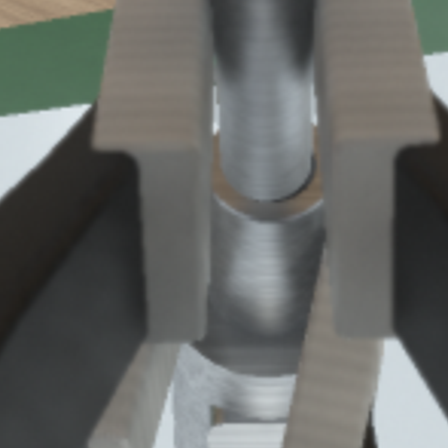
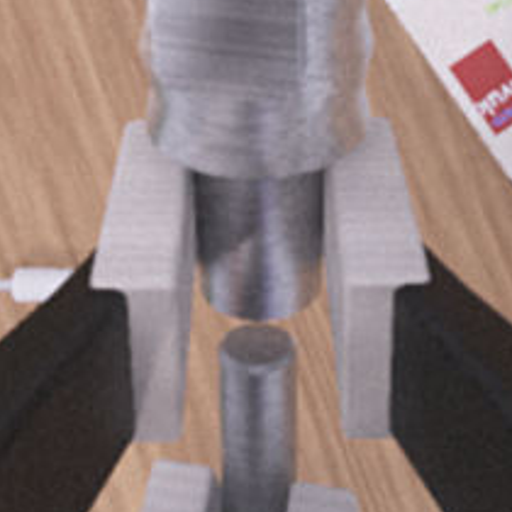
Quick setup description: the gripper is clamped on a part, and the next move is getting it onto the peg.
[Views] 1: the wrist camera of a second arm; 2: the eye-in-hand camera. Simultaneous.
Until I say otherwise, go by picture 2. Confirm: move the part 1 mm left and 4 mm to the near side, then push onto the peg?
Not yet. Swing the part's rear end 6 degrees to the far side, pivoting on its leading end. Then make that move, and slide it straight on.
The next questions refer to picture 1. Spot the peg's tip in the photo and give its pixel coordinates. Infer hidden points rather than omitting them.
[266, 162]
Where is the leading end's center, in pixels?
[270, 162]
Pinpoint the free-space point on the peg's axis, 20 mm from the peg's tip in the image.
[268, 247]
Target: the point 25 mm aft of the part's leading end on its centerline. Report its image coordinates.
[267, 280]
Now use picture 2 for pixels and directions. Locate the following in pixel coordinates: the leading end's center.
[260, 280]
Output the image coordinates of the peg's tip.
[257, 343]
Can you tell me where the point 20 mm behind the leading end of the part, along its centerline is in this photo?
[258, 148]
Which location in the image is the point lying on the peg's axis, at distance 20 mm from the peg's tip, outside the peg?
[255, 204]
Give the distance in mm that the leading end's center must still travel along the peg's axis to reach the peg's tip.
7 mm
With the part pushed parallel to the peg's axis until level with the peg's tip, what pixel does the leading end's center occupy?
[261, 324]
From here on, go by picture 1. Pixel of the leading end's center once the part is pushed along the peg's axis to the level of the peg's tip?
[269, 132]
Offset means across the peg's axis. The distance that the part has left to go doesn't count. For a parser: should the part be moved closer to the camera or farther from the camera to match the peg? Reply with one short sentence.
It should be moved closer to the camera.
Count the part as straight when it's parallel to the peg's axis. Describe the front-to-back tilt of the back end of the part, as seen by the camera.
Leaning toward the camera
